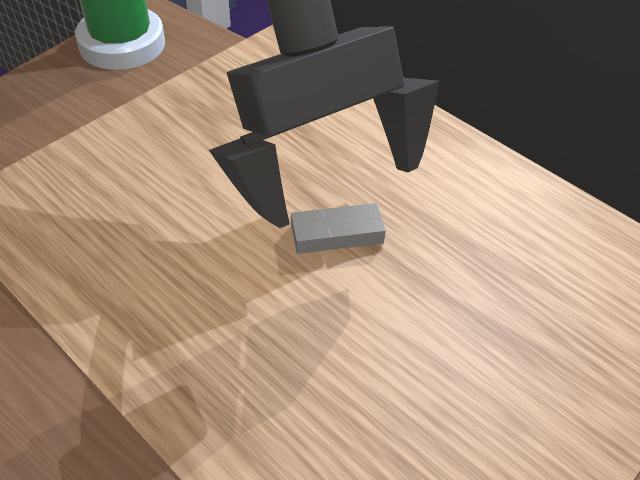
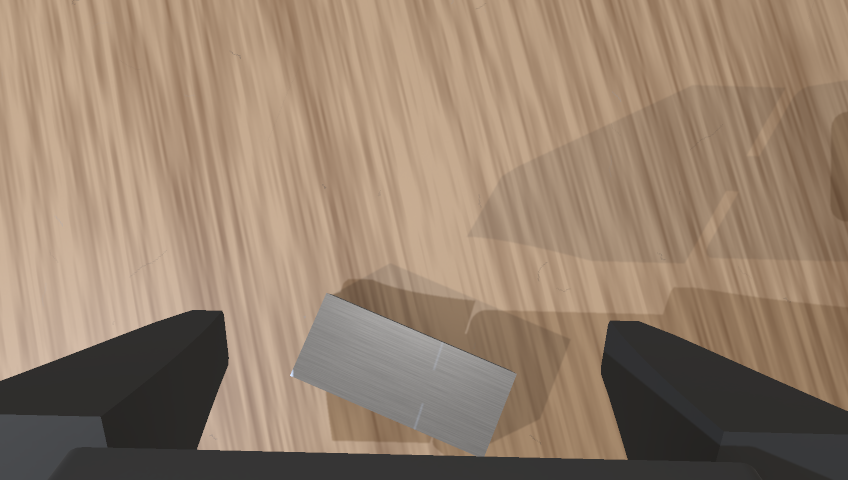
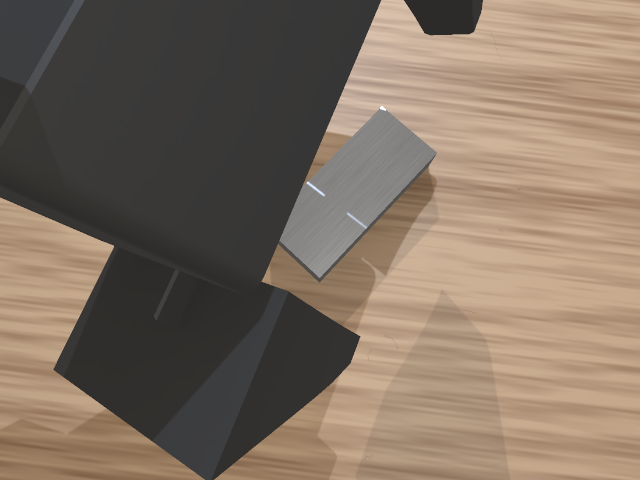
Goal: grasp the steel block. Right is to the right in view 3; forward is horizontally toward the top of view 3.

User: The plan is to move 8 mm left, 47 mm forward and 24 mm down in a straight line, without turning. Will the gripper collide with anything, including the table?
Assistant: No.
